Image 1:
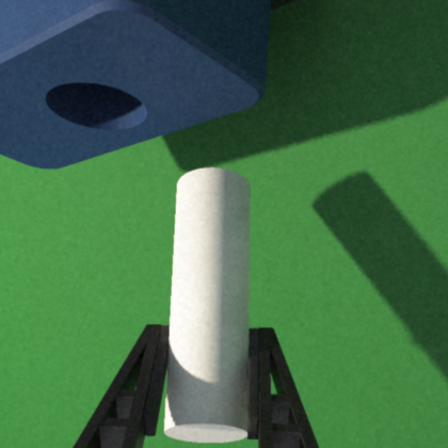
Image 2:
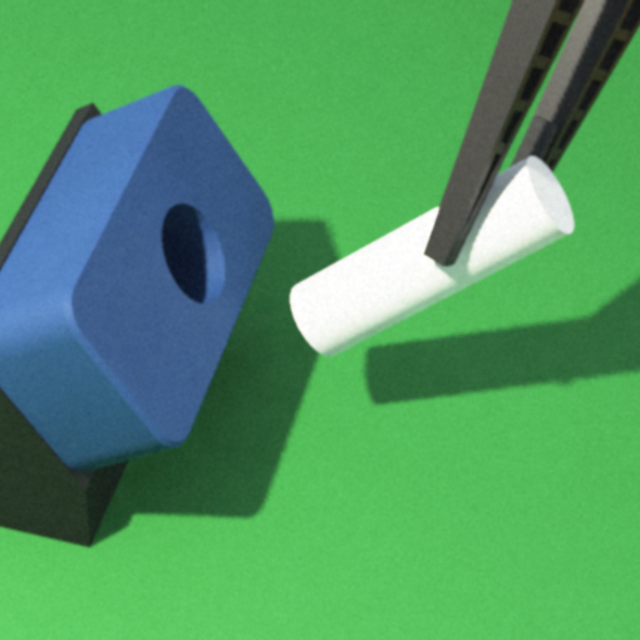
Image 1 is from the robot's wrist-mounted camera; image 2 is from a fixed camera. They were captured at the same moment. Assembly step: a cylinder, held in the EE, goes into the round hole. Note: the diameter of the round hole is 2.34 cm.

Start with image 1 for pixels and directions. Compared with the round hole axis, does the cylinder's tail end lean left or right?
Right
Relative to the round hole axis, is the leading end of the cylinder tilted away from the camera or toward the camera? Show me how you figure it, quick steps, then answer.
If it were straight, the cylinder would be seen about 70° from end-on
It's seen about 58° from end-on
Its tail end leans 70 - 58 = 12° toward the camera, so its leading end points away from the camera
Answer: Away
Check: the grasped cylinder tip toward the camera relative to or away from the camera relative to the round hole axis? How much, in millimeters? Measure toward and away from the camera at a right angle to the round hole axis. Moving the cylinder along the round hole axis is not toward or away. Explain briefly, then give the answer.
Image 1: leading end at [213, 188], round hole at [96, 107]
Image 2: leading end at [315, 320], round hole at [193, 253]
Let g be the gap along the axis, d the offset away from image 1's camera, and s the offset to the right in image 1
s ≈ 30.0 mm
In image 1 it looks 14.8 mm out along the axis: 0.9 g + 0.43 d - 0.04 s = 14.8
In image 2 it looks 23.8 mm across the axis (down is positive): 0.95 d + 0.3 s = 23.8
Solving: g = 10.3 mm, d = 15.6 mm
Answer: Away, 15.6 mm
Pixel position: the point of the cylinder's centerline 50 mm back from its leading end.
[207, 376]
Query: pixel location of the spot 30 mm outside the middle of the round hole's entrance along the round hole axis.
[82, 231]
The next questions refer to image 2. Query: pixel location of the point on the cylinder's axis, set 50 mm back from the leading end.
[497, 222]
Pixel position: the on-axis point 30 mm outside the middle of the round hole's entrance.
[304, 216]
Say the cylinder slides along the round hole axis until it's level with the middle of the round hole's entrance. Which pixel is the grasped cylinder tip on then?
[278, 331]
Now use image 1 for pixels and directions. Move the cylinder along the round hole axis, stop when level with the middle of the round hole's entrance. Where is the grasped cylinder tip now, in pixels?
[216, 149]
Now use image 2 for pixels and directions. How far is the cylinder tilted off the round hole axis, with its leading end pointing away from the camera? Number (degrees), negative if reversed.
-5
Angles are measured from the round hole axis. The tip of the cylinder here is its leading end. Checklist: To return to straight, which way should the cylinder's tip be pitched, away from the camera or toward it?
The tip should be pitched 5° away from the camera.
